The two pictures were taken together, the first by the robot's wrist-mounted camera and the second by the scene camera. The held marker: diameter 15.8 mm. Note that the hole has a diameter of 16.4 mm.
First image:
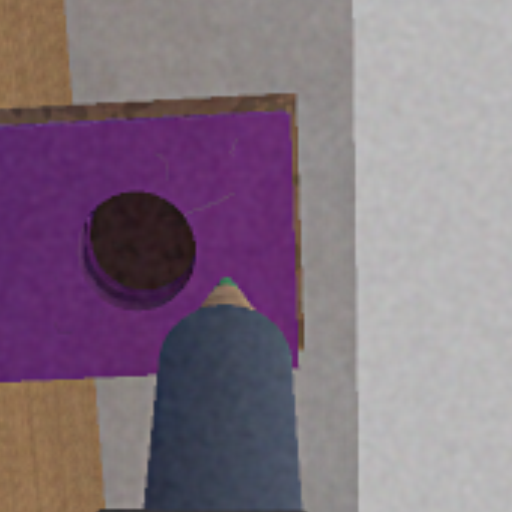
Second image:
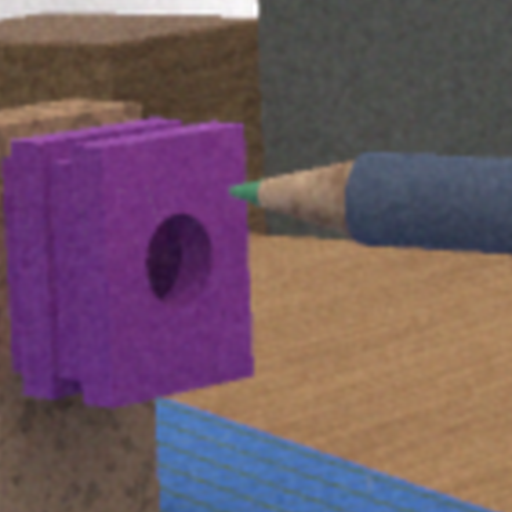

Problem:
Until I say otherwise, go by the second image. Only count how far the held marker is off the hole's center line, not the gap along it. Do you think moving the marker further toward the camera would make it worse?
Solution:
No
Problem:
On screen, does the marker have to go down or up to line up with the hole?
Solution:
Down
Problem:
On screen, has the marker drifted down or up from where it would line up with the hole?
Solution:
Up
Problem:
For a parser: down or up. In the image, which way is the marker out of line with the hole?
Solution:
up
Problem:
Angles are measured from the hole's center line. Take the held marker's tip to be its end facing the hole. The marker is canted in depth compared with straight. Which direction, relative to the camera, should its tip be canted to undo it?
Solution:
Away from the camera
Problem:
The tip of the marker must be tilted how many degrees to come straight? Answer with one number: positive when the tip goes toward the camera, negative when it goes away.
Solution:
-15°
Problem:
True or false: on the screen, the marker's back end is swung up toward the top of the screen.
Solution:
True
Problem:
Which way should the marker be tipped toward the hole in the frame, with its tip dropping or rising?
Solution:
rising
